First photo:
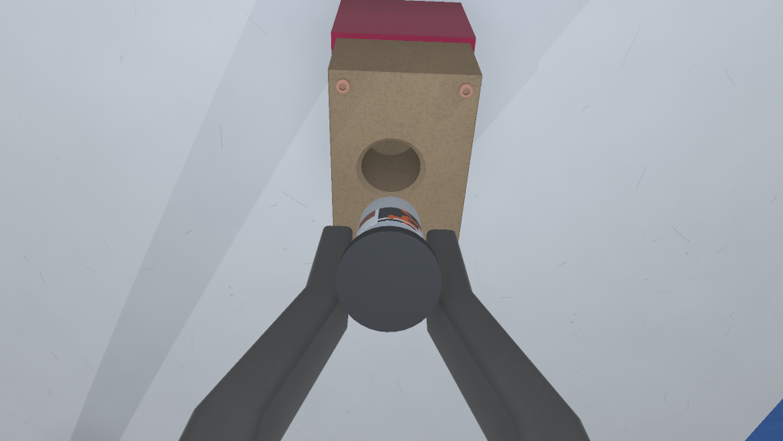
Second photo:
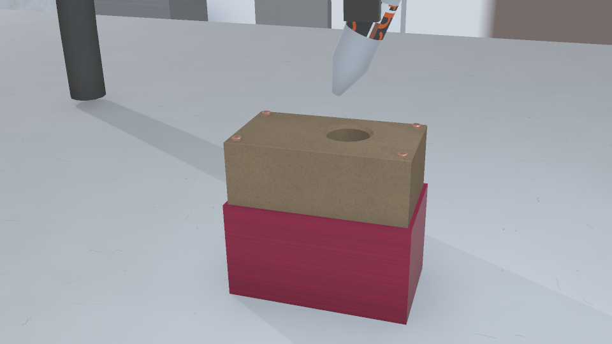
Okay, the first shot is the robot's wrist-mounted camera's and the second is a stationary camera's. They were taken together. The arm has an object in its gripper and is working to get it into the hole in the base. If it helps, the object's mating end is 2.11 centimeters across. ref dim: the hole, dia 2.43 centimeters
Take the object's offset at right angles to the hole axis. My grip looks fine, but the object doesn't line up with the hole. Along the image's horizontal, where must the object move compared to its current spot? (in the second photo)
To the right of it.
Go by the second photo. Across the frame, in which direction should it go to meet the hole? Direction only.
right
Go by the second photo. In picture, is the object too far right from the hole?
No
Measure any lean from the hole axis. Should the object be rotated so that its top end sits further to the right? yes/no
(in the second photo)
no
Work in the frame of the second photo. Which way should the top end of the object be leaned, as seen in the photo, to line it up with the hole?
Left
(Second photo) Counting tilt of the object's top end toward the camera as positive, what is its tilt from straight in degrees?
5°
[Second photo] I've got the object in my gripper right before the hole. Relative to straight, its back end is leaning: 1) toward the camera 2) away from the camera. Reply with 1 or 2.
1
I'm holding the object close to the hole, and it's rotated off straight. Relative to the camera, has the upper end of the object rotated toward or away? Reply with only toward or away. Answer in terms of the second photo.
toward
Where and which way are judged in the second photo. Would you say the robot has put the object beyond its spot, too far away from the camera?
Yes
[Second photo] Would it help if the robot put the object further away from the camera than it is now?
No
